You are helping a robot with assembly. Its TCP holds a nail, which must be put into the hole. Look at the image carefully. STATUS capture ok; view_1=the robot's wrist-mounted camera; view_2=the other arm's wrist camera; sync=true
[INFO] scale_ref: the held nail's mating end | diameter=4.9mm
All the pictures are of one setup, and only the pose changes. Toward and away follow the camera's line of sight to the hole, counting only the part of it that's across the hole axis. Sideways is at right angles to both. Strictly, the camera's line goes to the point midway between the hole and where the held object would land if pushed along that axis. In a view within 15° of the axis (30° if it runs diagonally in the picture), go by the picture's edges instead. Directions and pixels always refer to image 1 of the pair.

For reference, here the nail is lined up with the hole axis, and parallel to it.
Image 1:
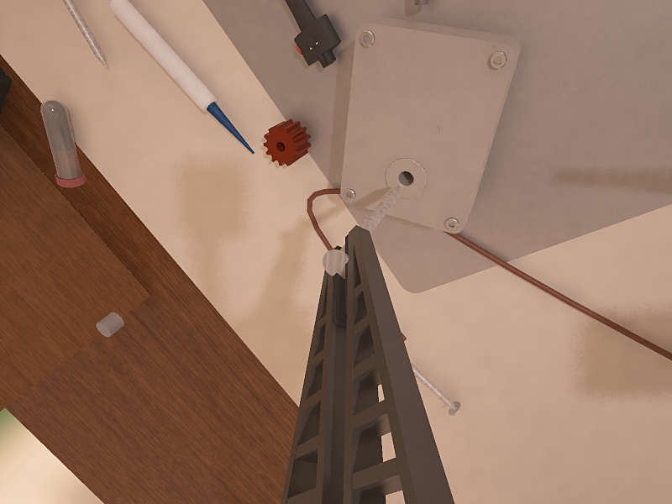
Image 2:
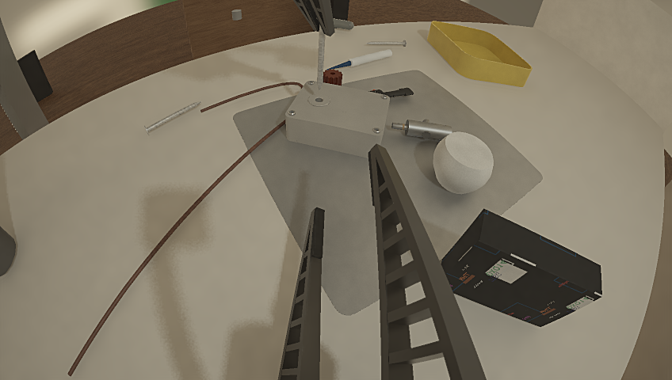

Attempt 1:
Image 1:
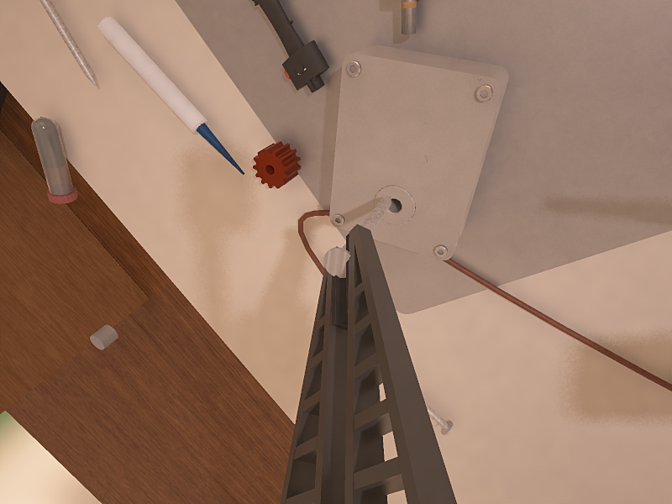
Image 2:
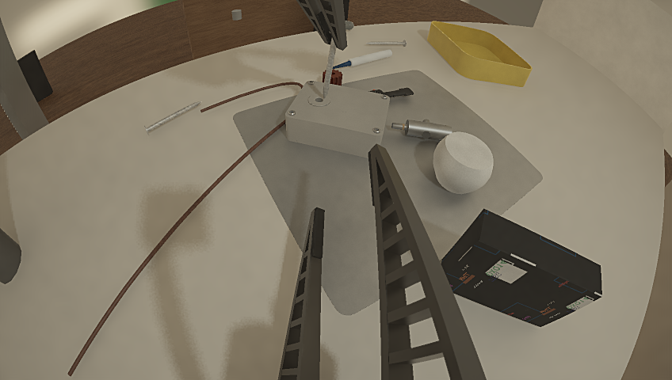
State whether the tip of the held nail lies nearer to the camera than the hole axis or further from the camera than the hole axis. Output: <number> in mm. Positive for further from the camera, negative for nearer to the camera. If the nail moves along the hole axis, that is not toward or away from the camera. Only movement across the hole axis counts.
-2.6

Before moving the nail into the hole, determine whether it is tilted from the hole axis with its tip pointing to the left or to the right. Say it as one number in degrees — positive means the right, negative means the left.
0

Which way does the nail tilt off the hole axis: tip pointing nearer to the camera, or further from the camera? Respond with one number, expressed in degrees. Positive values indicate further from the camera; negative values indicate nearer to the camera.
7
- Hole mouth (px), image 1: (393, 206)
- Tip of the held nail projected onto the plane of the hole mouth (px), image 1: (390, 197)

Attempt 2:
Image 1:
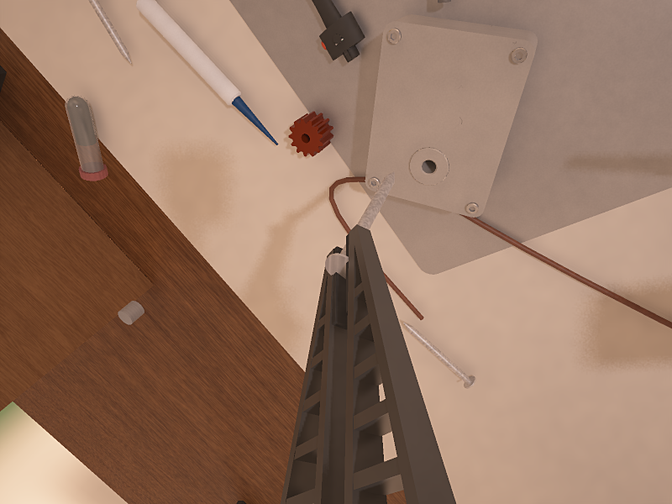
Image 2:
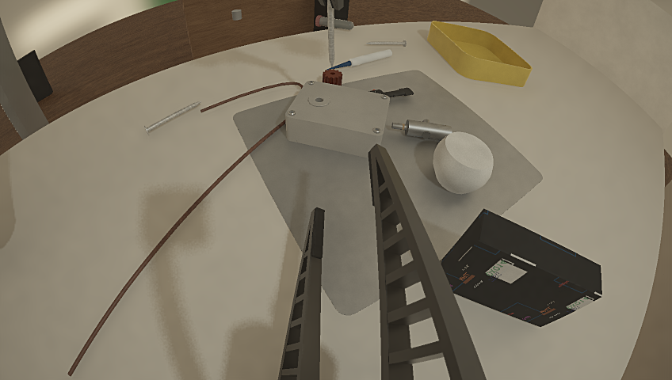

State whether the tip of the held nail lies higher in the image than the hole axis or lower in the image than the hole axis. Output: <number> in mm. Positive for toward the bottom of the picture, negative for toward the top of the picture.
-7.9

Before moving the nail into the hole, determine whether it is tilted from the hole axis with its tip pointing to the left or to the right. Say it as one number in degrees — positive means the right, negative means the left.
-2

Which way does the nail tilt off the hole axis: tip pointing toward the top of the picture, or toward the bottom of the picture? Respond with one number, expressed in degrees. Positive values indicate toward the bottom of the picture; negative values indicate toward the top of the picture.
-4
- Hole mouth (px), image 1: (428, 167)
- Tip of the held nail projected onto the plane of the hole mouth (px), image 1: (411, 149)

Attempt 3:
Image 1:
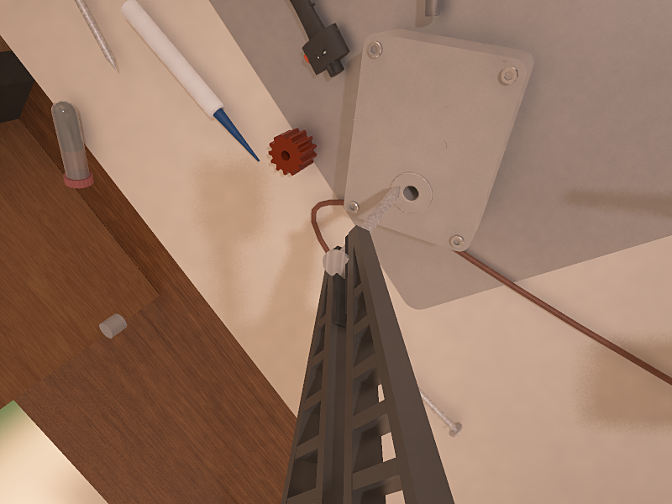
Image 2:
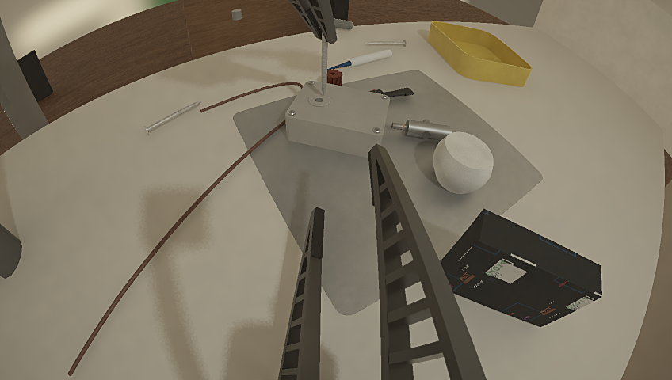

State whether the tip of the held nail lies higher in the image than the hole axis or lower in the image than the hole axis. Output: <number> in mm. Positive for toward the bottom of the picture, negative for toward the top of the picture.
-3.2

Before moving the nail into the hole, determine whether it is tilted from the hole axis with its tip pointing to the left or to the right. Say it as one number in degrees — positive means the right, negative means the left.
-2

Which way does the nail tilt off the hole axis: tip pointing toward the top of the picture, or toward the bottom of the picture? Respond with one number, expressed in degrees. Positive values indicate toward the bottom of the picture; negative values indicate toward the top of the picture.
-1
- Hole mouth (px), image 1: (410, 193)
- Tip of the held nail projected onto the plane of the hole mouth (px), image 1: (400, 185)

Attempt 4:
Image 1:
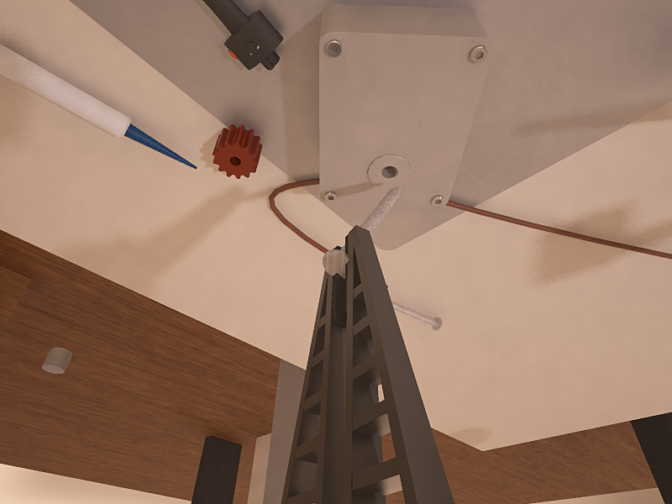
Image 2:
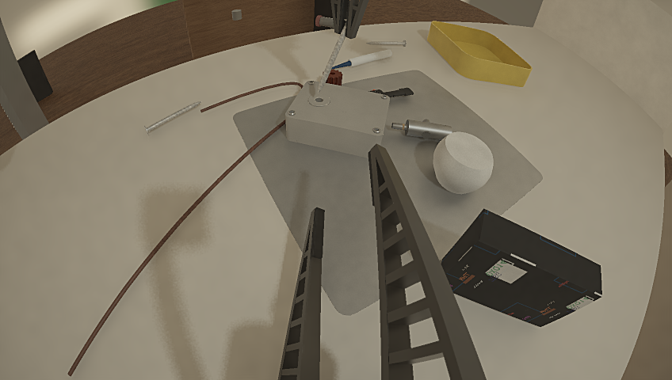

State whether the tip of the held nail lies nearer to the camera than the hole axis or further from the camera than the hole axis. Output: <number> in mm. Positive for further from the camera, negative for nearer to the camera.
1.0

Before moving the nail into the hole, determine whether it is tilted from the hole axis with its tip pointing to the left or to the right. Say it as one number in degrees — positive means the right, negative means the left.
20

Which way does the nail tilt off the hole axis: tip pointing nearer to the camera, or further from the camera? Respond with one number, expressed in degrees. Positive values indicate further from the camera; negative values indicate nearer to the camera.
20
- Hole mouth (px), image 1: (389, 173)
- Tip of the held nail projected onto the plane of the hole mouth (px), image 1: (397, 173)

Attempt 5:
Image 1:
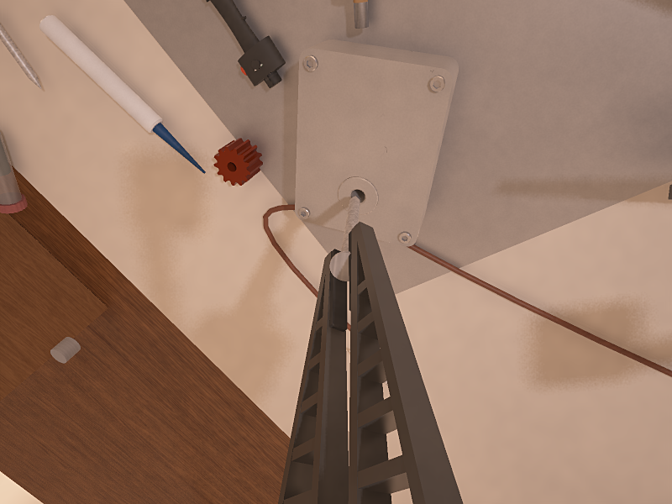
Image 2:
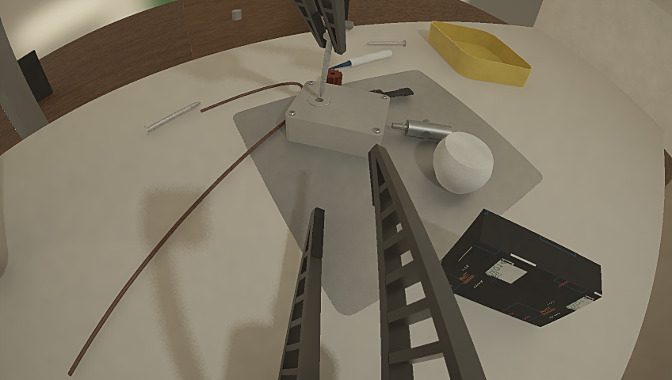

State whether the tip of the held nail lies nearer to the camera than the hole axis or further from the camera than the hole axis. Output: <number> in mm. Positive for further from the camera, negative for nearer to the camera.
-1.0

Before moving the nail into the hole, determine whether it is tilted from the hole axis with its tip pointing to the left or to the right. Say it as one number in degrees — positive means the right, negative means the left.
-9

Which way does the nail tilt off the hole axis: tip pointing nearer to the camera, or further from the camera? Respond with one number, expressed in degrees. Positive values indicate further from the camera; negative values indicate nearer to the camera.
12
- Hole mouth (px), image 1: (357, 197)
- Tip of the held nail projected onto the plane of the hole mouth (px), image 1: (356, 194)
